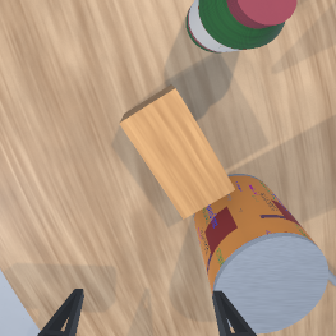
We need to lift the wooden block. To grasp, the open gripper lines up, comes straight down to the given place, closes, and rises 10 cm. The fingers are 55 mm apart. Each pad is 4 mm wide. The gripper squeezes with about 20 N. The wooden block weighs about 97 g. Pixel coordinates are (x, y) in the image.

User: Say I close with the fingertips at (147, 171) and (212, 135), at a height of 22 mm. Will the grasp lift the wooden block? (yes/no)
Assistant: yes
